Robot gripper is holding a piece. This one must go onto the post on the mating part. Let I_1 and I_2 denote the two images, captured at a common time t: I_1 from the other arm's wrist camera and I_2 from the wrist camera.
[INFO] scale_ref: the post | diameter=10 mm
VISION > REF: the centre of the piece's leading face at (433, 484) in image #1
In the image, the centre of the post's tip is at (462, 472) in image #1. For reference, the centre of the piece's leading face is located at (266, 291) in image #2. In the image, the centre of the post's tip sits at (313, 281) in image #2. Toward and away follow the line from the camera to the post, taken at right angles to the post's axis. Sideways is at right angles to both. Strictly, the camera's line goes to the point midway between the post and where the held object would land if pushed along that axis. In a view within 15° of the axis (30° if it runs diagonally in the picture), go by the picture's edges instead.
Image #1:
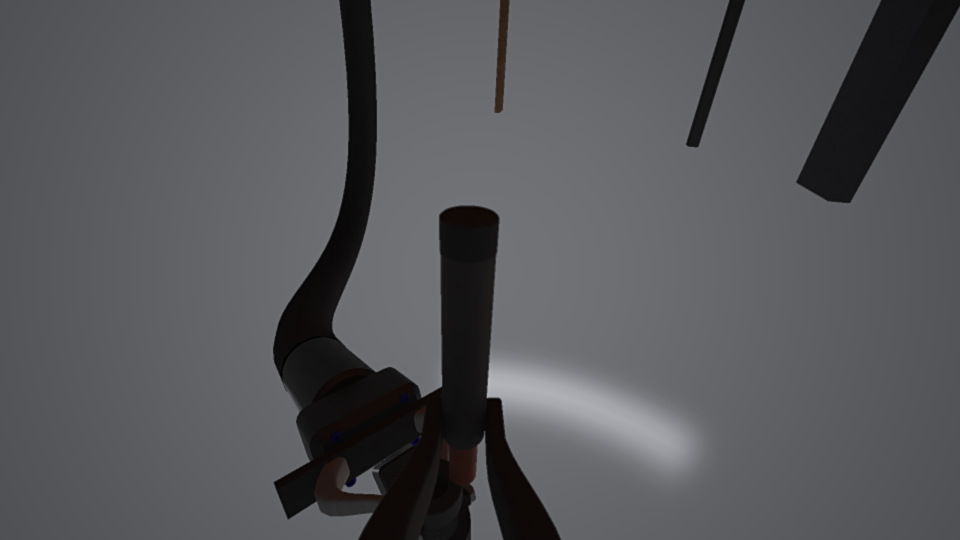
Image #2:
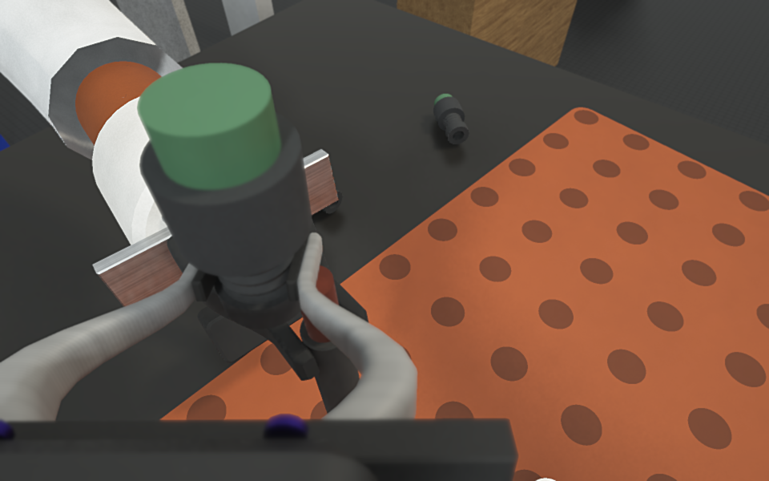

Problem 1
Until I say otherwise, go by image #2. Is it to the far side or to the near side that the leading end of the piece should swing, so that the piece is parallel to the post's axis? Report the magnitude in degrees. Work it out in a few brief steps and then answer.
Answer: If it were straight, the piece would be seen about 37° from end-on
It's seen about 36° from end-on
Its tail end leans 37 - 36 = 1° to the near side, so its leading end points to the far side
Final answer: near side, 1°

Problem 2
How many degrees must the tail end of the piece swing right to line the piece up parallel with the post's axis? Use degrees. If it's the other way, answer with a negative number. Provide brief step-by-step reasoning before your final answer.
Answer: Leading end at (266, 291)
50 mm back along its center line: (210, 112)
If it were straight, that would be at (195, 111)
The difference has a component of 14.7 px right
At about 6.65 px/mm, that's 14.7 / 6.65 = 2.2 mm
Its tail end leans asin(2.2 / 50) = 3° that way, so its leading end points left
Final answer: -3

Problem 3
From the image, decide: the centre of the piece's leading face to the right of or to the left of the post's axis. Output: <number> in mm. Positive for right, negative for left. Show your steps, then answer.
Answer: Leading end at (266, 291), post at (313, 281)
Gap along the axis ≈ 0.6 mm
Pushed straight on, it lands at (267, 293)
Its miss has a component of 47.0 px left
Scale that way ≈ 4.24 px/mm
Offset = 47.0 / 4.24 = 11.1 mm
Final answer: -11.1

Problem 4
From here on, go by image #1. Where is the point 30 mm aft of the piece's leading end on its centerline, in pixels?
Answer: (437, 528)

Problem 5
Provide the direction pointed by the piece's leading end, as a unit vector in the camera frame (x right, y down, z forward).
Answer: [0.00, -0.86, -0.51]

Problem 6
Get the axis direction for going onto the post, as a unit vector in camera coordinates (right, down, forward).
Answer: [0.04, -0.88, -0.48]

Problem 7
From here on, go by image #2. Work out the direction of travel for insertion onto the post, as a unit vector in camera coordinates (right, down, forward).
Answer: [0.03, 0.65, 0.76]

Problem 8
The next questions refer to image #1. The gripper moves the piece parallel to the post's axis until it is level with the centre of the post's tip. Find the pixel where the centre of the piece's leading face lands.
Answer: (433, 483)

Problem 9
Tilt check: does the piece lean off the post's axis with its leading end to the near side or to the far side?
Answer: near side

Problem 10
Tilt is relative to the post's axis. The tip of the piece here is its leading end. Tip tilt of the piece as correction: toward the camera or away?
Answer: As correction, the tip should be tilted 2° away from the camera.
